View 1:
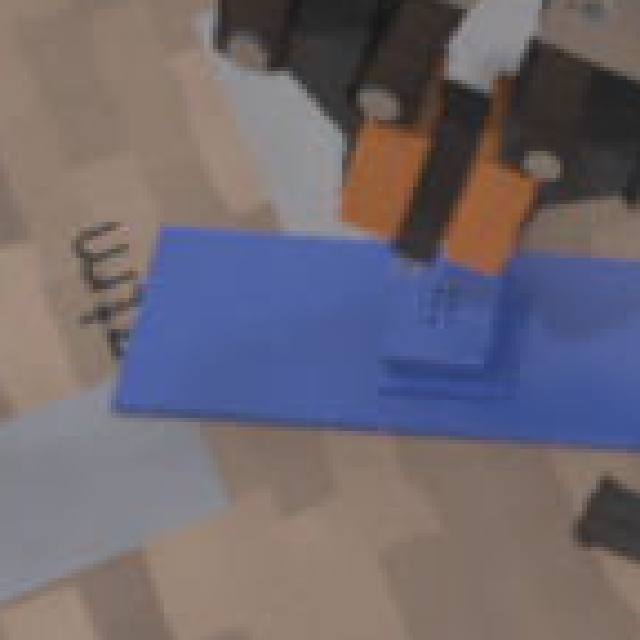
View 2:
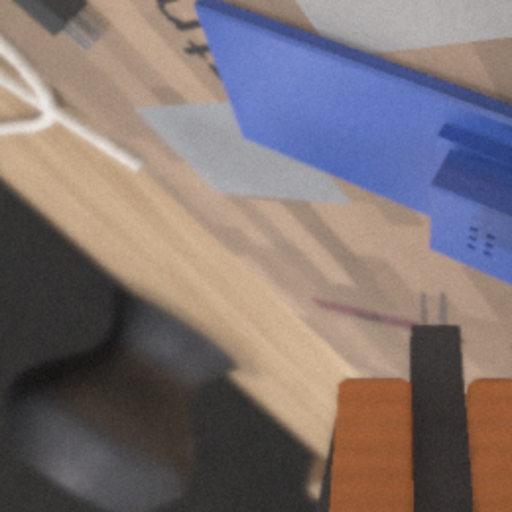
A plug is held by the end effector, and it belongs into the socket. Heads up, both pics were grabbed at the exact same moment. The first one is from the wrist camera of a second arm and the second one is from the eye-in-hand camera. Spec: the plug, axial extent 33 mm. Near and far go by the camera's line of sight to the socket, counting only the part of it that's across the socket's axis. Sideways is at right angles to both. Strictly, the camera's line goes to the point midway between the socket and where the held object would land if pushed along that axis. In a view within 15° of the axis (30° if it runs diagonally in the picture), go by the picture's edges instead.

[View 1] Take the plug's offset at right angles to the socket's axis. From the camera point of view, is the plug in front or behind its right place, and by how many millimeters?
Behind, 1.3 mm

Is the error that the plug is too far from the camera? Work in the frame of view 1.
Yes

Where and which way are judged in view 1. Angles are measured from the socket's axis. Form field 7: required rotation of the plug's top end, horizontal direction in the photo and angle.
Left, 28.6°

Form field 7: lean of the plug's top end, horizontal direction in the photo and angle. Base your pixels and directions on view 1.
Right, 28.6°

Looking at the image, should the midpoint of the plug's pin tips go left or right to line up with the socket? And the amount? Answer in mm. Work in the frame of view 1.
right, 1.6 mm

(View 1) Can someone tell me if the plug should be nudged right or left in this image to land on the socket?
It should be nudged right.
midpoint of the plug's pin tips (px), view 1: [406, 262]
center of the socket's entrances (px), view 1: [442, 306]
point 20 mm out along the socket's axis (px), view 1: [403, 230]
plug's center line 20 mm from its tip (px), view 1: [440, 171]
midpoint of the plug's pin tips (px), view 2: [432, 304]
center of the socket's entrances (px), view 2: [480, 242]
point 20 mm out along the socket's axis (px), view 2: [418, 370]
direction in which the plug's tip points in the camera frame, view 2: [0.01, -0.71, 0.71]
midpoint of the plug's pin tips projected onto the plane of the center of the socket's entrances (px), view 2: [467, 235]
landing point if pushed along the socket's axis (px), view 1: [428, 304]
